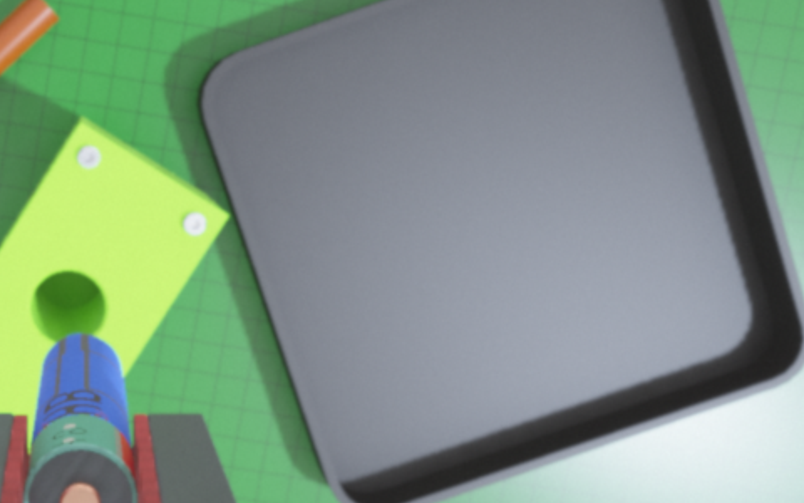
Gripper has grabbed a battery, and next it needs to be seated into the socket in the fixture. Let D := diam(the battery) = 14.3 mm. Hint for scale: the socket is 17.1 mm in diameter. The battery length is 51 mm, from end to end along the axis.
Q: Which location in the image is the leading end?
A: x=81, y=372

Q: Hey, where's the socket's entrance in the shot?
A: x=67, y=307

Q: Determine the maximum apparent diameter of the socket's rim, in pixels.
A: 76 px

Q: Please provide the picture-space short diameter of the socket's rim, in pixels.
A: 74 px

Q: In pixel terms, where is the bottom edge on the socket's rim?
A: x=67, y=344

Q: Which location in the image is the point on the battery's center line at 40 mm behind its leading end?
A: x=80, y=466

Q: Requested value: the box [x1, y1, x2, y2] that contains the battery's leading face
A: [41, 333, 121, 411]

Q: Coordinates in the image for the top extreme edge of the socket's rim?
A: x=67, y=270

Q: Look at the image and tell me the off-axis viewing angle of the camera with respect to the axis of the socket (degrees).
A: 14 deg

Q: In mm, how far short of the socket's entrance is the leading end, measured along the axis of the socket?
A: Unclear from nearly end-on: probably 37 to 59 mm. A side view would help.

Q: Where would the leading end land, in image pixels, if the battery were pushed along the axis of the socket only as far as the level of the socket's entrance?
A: x=82, y=311

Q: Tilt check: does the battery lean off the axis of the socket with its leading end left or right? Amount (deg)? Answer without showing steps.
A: 0 deg

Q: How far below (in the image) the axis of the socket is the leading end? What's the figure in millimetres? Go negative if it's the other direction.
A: 0.9

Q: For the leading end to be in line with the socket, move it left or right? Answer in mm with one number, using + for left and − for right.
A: 3.2
